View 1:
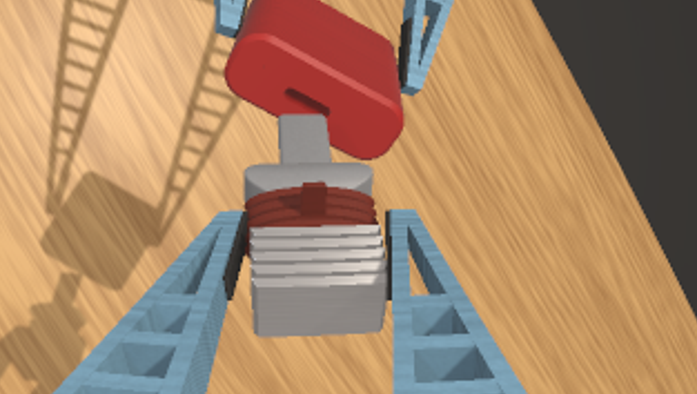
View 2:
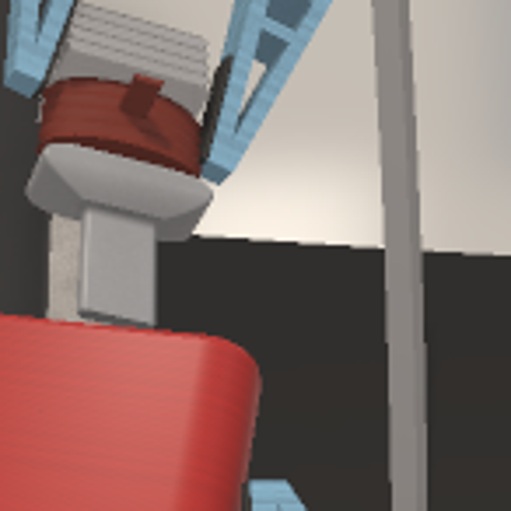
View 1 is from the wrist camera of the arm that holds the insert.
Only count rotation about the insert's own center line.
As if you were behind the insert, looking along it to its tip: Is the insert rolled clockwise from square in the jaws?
Yes
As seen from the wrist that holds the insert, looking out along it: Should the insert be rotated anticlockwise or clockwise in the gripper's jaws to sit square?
Anticlockwise
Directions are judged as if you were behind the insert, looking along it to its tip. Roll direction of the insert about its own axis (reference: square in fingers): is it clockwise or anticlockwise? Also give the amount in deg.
Clockwise, 7°
